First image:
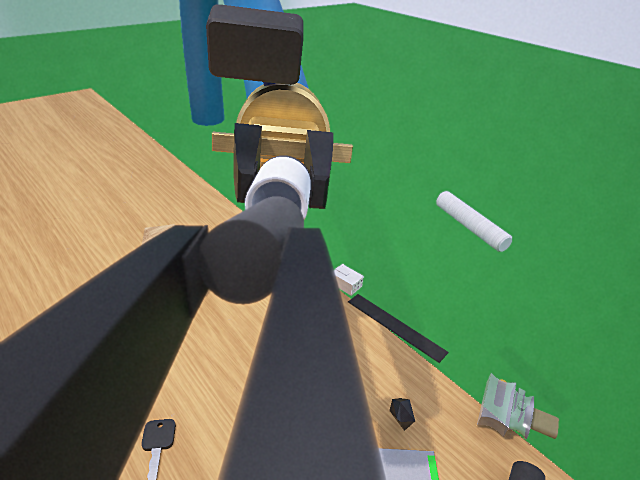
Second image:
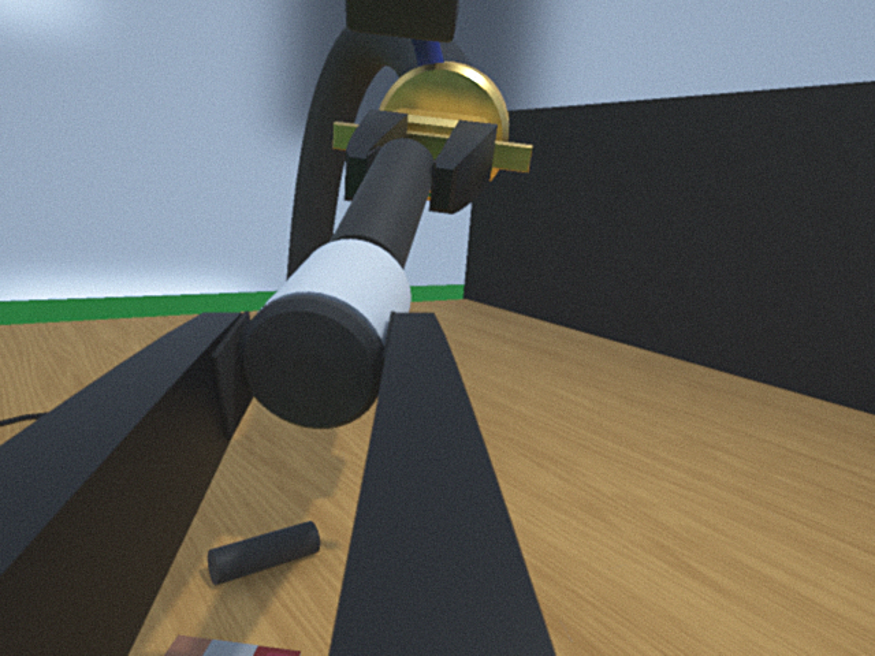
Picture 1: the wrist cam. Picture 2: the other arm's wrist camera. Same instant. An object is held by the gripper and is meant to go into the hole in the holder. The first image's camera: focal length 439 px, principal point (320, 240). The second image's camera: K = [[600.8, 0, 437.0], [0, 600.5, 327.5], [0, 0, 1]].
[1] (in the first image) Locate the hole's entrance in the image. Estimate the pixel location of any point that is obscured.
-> (276, 206)
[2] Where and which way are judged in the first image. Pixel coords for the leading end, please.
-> (277, 223)
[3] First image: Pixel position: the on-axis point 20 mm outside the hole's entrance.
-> (270, 224)
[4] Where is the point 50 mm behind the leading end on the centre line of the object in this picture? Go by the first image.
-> (252, 250)
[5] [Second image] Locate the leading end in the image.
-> (360, 270)
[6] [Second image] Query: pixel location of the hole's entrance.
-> (354, 294)
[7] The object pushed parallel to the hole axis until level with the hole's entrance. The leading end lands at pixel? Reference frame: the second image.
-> (344, 294)
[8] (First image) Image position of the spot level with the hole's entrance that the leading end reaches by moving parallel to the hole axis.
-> (281, 207)
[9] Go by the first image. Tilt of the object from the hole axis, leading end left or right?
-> Right
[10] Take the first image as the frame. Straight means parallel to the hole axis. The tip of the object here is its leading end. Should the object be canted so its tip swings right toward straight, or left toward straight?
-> Left
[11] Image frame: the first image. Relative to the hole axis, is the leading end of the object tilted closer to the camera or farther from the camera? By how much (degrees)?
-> Farther, 13°
